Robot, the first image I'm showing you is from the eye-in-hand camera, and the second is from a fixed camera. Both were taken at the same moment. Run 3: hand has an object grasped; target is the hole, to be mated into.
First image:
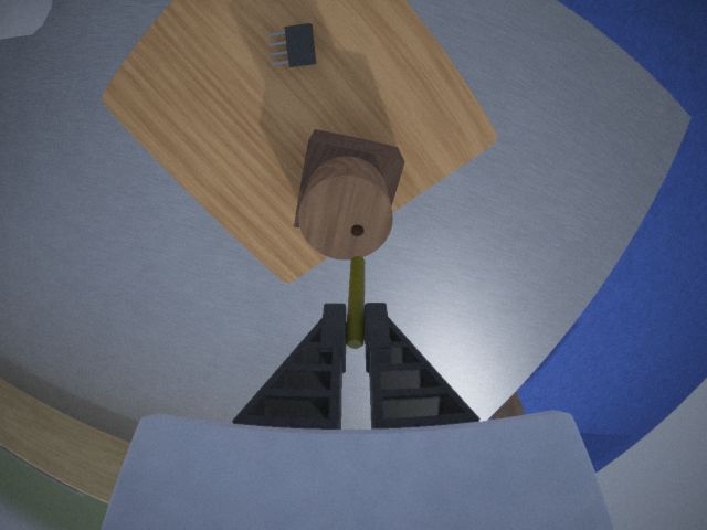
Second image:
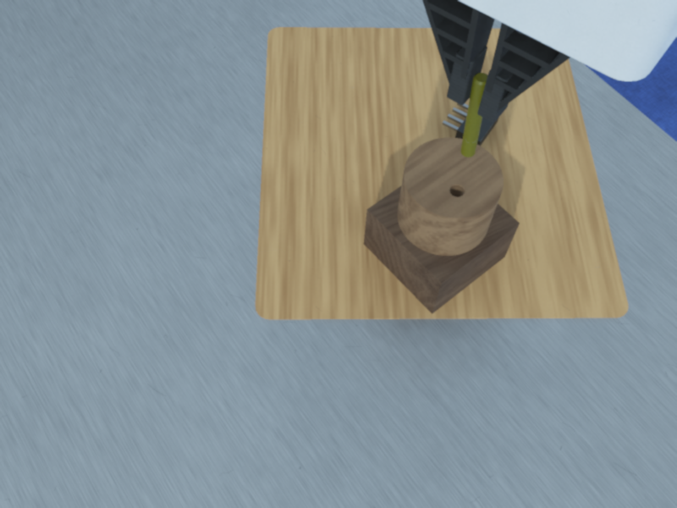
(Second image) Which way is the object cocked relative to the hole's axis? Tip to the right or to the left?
right
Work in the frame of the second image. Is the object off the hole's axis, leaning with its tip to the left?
no
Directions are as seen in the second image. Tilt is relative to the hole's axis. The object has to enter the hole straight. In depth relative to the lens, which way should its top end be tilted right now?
Away from the lens
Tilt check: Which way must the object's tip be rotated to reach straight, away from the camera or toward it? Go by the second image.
The tip must be rotated 2.5° toward the camera.
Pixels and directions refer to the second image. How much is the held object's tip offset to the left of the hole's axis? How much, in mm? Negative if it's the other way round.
0.0
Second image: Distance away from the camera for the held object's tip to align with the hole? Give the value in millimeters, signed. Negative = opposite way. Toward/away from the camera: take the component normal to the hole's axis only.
-0.2
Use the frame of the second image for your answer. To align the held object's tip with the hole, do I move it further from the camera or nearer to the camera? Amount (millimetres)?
nearer, 0.2 mm
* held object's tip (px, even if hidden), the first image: (357,260)
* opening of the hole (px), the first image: (357,230)
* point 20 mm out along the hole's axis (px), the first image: (357,246)
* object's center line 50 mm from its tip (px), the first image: (355,329)
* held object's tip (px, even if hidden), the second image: (467,152)
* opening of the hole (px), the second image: (457,190)
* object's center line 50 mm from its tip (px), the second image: (479,89)
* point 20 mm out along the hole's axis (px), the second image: (462,169)
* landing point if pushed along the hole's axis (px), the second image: (457,190)
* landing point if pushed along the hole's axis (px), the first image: (357,230)
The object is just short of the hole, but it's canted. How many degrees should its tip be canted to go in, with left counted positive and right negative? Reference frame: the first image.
+2.1°
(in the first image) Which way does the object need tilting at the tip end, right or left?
Left
